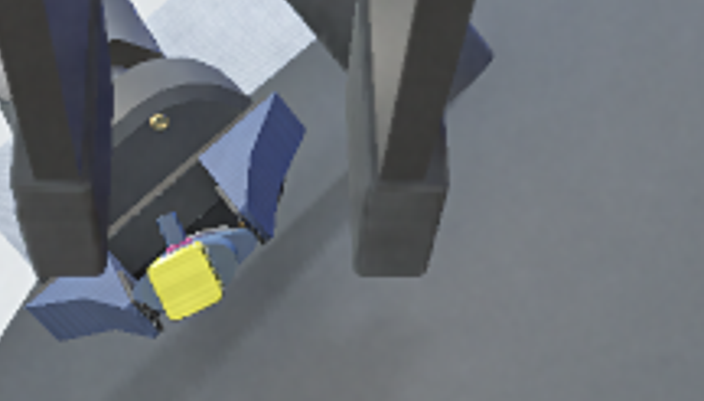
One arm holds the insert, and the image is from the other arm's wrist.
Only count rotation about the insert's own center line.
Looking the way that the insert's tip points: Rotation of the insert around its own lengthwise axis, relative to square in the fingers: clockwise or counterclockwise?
counterclockwise

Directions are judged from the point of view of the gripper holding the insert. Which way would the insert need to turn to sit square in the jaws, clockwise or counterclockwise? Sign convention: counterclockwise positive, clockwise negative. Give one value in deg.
-15

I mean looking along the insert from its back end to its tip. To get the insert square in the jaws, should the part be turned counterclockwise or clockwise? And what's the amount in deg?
15° clockwise

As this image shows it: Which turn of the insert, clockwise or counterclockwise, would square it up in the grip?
counterclockwise
